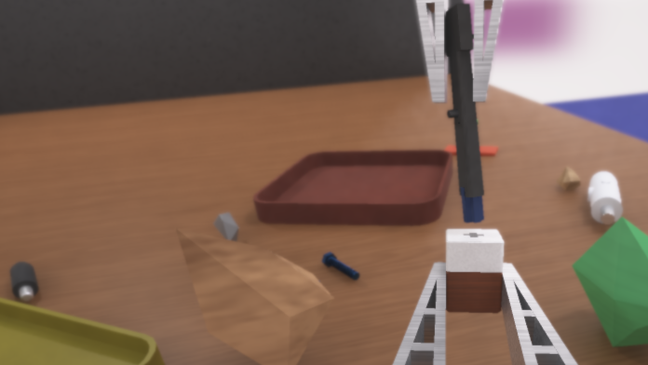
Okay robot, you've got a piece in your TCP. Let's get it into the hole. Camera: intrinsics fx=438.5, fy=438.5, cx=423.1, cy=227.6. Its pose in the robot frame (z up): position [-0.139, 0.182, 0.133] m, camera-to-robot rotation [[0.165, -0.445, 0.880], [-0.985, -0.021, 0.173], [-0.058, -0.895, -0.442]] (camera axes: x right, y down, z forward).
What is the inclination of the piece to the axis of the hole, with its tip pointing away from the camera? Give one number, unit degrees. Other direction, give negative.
1
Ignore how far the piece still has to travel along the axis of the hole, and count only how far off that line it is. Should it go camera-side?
Yes.
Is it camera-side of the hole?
No.
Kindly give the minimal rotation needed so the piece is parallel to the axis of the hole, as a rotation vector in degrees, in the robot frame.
[6, 1, -1]
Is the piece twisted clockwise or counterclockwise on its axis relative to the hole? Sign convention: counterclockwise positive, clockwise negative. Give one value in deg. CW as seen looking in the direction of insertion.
23
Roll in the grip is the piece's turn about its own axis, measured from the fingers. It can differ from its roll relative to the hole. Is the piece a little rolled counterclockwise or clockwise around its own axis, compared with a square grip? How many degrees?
29° counterclockwise
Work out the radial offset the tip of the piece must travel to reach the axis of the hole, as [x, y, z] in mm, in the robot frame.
[-3.6, -0.2, 0.9]
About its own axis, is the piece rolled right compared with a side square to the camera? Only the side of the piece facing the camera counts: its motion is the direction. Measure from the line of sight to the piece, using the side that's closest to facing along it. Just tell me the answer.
Yes
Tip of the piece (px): (473, 221)
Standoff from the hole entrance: 3.9 mm
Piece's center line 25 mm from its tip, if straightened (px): (475, 145)
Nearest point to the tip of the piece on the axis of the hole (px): (473, 223)
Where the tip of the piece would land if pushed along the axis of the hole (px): (473, 232)
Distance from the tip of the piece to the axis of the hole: 3.8 mm
